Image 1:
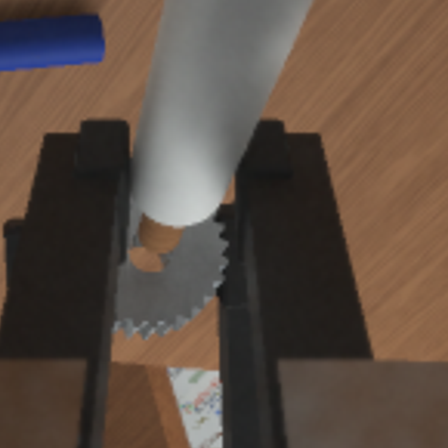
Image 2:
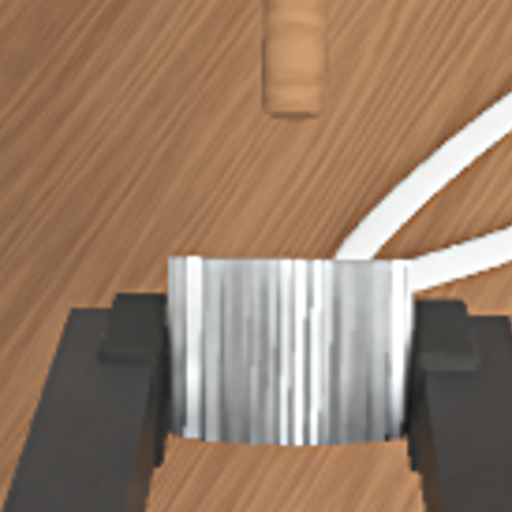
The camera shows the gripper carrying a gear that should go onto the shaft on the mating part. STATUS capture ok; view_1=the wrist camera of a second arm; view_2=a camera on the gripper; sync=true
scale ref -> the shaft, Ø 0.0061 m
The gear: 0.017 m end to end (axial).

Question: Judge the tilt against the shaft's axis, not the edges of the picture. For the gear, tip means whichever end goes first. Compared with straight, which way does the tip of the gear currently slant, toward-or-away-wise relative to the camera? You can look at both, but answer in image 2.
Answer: Toward the camera
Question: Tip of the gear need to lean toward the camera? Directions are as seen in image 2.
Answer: No
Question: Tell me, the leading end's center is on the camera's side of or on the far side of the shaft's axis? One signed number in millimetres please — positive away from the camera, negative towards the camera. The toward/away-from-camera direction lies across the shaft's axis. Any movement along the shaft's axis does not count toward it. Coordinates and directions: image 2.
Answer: 1
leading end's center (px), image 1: (150, 250)
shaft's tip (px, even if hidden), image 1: (159, 234)
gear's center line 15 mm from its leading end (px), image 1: (142, 265)
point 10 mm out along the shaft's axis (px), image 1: (153, 252)
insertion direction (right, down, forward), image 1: [0.10, -0.28, -0.95]
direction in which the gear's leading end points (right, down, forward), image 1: [0.10, -0.18, -0.98]
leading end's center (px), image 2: (290, 259)
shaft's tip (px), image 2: (293, 115)
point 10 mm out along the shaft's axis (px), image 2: (290, 219)
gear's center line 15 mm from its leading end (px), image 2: (288, 413)
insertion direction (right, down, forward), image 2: [0.02, -1.00, 0.00]
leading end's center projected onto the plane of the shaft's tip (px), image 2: (293, 117)
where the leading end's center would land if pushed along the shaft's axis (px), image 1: (158, 225)
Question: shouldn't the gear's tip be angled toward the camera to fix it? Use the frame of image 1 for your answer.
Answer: no
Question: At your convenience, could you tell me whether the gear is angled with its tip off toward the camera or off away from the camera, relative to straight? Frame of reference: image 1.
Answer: Toward
